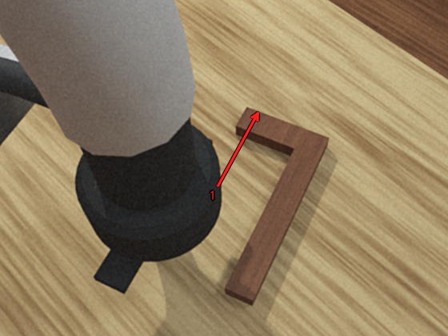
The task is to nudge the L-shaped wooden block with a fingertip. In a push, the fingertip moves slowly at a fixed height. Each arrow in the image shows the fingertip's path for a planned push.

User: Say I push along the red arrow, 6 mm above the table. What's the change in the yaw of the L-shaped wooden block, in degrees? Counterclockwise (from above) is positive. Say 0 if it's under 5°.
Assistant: -15
